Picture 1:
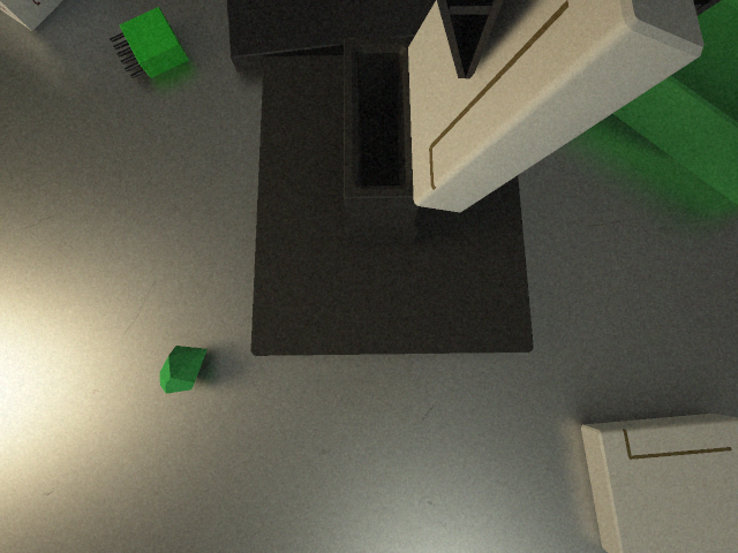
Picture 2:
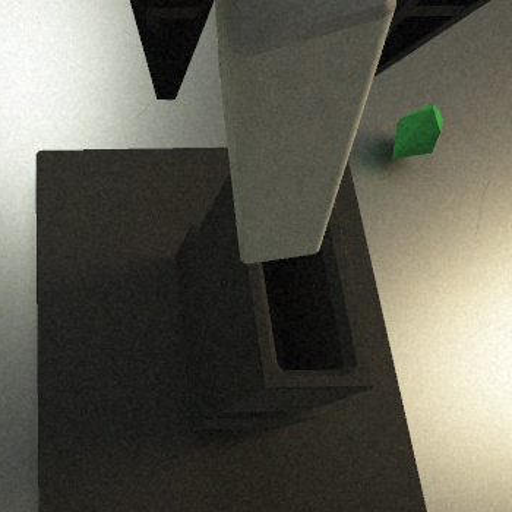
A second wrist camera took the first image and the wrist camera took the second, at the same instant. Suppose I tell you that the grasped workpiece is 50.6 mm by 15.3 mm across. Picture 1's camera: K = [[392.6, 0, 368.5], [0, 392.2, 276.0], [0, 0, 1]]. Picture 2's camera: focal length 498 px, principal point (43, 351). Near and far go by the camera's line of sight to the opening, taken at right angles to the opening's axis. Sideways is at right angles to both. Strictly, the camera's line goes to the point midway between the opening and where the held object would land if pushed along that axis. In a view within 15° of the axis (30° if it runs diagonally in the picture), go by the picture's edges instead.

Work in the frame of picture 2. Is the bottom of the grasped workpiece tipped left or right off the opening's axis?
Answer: Right

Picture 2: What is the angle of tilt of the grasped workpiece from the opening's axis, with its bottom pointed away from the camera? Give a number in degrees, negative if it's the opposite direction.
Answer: 16

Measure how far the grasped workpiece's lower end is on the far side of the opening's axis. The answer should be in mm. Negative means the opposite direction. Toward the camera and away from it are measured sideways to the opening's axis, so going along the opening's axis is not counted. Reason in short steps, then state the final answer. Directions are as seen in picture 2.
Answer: Picture 2: bottom at (265, 156), opening at (298, 269)
Picture 1: bottom at (433, 127), opening at (381, 113)
Let g be the gap along the axis, d the offset away from picture 2's camera, and s the offset to the right in picture 2
s ≈ -22.7 mm
In picture 2 it looks 13.0 mm out along the axis: 0.59 g + 0.8 d + 0.11 s = 13.0
In picture 1 it looks -3.3 mm out along the axis: 0.55 g - 0.65 d + 0.52 s = -3.3
Solving: g = 20.5 mm, d = 4.3 mm
Final answer: 4.3

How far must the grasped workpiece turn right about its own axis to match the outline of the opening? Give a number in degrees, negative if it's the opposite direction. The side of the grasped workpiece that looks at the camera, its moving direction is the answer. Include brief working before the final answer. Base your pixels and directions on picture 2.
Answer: Across its bottom, its midline runs from (233, 163) to (299, 149)
Matched to the opening, that would run from (233, 164) to (299, 149)
So it's rolled about 1° left
Final answer: 1
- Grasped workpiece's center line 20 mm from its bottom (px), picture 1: (475, 80)
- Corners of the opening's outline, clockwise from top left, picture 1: (357, 49), (402, 48), (406, 182), (358, 183)
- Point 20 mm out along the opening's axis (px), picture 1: (382, 73)
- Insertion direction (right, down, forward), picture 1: [0.01, 0.19, 0.98]
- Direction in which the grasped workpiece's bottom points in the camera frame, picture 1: [-0.35, 0.22, 0.91]
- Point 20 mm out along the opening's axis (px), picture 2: (343, 228)
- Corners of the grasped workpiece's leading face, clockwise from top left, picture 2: (223, 75), (285, 58), (315, 251), (244, 262)
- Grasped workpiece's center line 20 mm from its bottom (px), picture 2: (269, 95)
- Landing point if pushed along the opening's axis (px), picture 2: (233, 207)
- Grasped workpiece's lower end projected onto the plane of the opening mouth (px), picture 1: (424, 161)

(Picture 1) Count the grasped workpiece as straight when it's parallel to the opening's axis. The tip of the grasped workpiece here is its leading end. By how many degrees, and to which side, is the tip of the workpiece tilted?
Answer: 20° to the left

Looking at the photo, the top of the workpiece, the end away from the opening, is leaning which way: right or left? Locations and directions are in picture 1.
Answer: right
